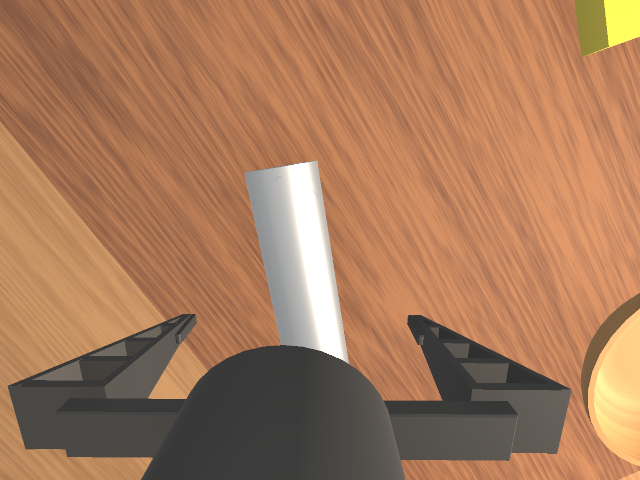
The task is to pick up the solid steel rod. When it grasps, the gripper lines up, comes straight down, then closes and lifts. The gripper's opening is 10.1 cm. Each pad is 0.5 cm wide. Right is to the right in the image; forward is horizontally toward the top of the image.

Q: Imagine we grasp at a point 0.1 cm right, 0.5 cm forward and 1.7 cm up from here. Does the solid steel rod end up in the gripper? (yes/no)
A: no
